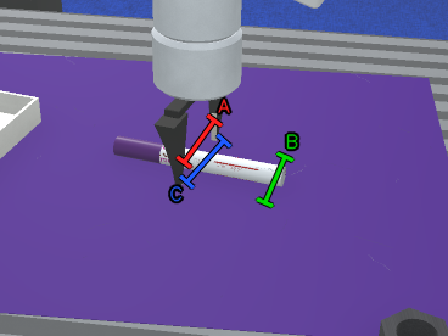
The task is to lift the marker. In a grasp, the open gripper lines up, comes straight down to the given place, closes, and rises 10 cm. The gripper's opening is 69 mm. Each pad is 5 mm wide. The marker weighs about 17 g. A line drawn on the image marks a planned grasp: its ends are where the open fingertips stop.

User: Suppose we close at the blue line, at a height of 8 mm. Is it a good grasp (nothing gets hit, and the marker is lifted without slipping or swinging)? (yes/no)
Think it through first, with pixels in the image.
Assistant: Open fingertips: [186, 181] and [223, 140]
Way in: clear.
The fingers overlap it by 8 mm from their tips.
Width at the pads: 15 mm
Once gripped, the pads press on it about 10° from head-on.
Weight: about 17 g
Center of mass: [197, 160], 6 mm horizontally from the middle of where it's gripped
The pads can hold that.
Answer: yes
